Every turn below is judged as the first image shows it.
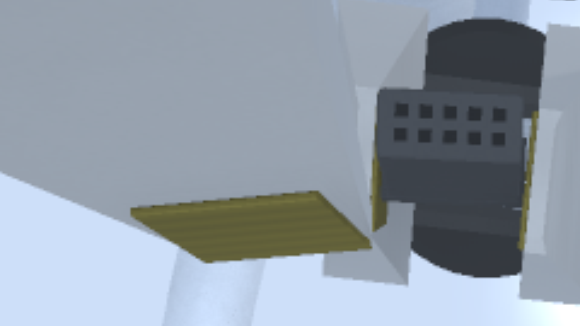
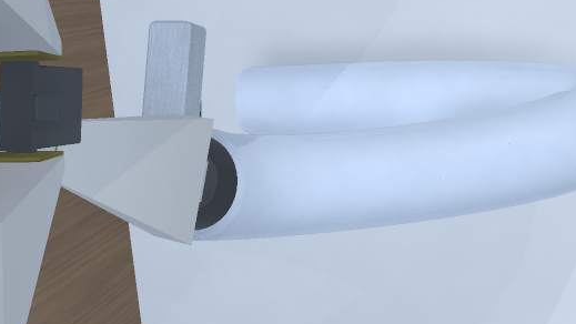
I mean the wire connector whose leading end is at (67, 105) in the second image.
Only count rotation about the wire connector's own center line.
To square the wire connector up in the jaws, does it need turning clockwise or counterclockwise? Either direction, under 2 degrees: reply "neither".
clockwise

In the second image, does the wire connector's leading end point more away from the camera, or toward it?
away
